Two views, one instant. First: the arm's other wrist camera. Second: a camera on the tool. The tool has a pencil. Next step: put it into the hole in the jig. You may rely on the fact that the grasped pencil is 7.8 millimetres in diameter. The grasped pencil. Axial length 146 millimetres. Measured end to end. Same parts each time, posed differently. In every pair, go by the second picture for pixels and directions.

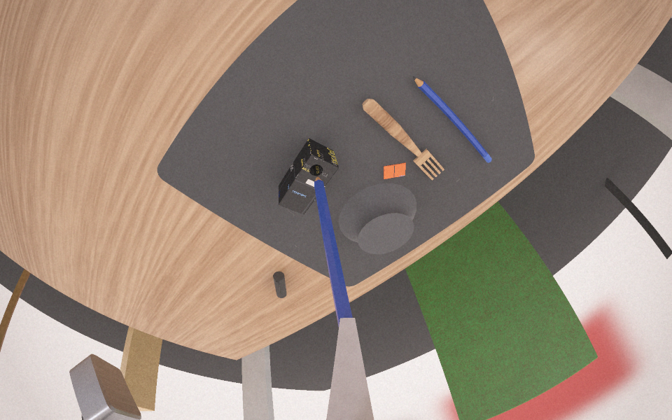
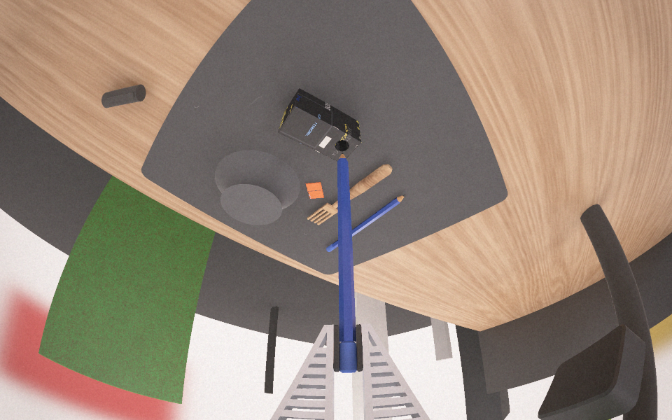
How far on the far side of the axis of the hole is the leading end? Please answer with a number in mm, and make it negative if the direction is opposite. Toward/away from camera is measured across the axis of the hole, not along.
0
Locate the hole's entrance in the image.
(342, 145)
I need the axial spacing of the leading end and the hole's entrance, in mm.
9

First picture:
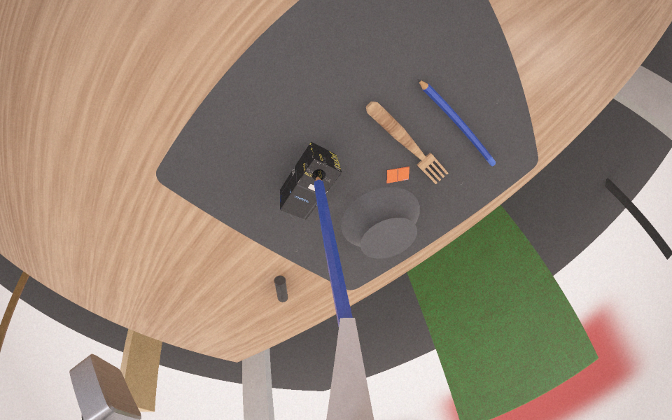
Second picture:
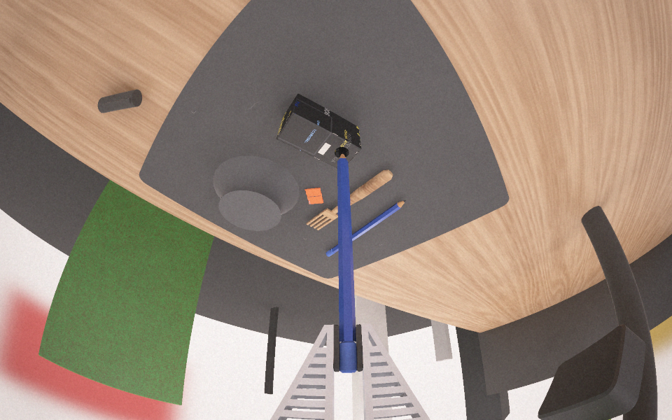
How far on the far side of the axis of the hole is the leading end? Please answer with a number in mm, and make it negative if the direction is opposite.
-1
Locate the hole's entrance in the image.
(341, 152)
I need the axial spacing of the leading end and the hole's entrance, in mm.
2
